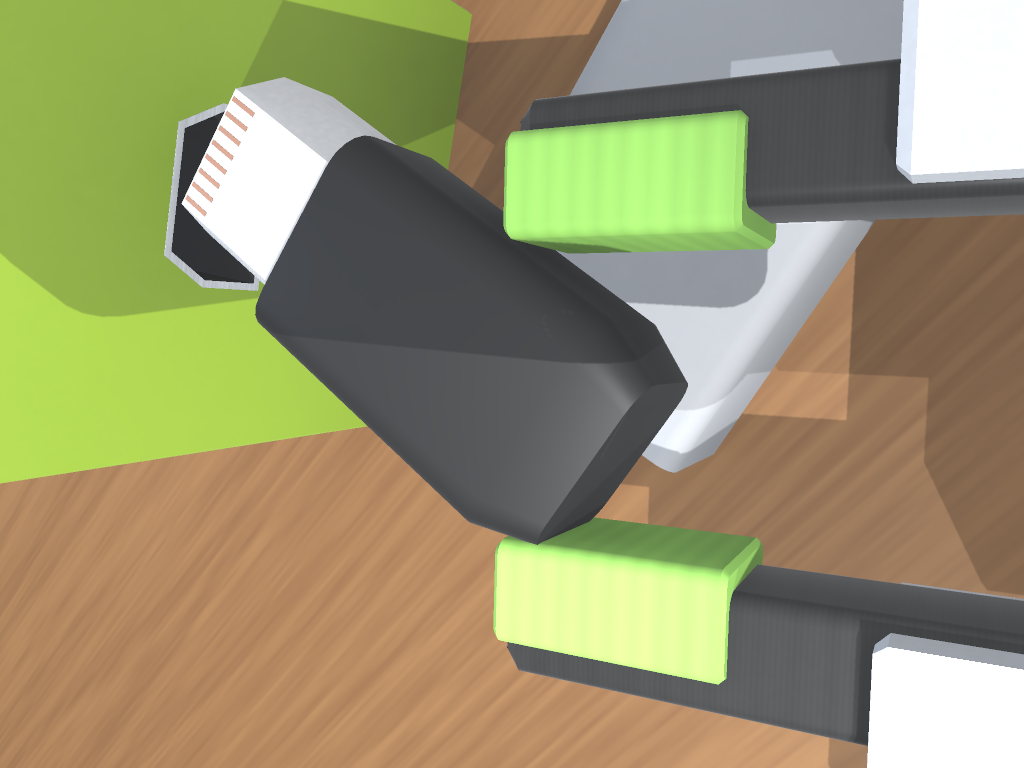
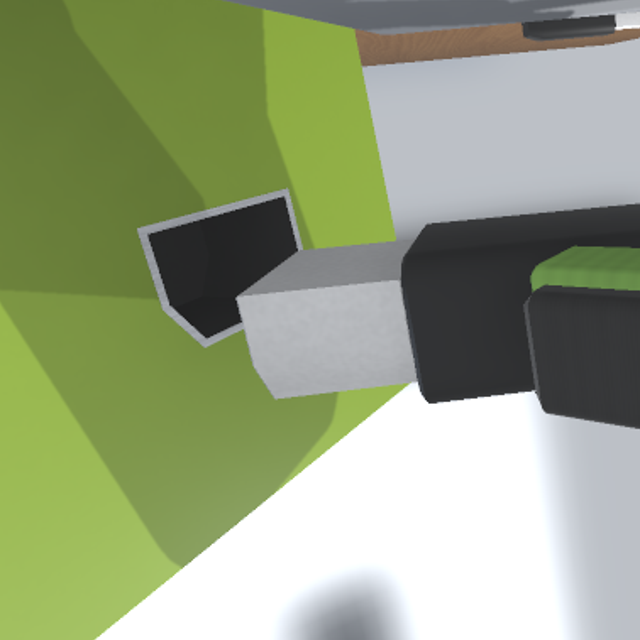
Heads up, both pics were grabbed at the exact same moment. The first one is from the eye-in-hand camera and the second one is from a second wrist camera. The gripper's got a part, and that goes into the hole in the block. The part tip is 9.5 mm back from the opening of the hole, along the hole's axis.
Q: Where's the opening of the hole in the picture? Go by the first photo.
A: (222, 198)
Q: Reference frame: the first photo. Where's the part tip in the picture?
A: (252, 158)
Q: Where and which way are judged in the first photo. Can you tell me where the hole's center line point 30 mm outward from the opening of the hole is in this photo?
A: (426, 231)
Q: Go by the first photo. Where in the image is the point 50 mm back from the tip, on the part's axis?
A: (588, 440)
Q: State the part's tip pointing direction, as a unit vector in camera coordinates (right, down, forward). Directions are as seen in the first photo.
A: [-0.71, -0.60, 0.36]
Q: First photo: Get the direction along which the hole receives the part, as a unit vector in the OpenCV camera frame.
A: [-0.87, -0.21, 0.44]
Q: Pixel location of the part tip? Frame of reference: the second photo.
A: (281, 323)
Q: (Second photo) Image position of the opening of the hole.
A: (238, 266)
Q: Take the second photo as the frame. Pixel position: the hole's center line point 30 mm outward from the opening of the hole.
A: (446, 266)
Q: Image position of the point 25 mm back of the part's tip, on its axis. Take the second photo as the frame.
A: (495, 300)
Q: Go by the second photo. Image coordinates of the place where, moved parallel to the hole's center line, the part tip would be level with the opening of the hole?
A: (219, 321)
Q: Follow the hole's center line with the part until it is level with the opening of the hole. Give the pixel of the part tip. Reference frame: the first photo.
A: (191, 150)
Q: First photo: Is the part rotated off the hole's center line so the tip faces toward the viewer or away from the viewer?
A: away
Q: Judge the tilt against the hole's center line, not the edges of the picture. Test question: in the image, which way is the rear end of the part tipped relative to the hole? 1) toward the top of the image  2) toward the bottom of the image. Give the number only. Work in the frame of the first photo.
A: 2
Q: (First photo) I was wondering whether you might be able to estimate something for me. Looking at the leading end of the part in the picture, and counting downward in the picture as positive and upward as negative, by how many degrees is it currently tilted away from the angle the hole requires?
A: -25°
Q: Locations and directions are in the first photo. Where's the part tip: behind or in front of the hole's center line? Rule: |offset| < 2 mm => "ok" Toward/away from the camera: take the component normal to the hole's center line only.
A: in front
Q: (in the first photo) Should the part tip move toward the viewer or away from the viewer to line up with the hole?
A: away
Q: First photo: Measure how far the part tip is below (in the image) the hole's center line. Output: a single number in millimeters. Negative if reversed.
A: -5.0
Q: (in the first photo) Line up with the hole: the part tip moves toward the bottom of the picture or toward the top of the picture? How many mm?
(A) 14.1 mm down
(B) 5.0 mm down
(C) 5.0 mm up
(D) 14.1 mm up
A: B
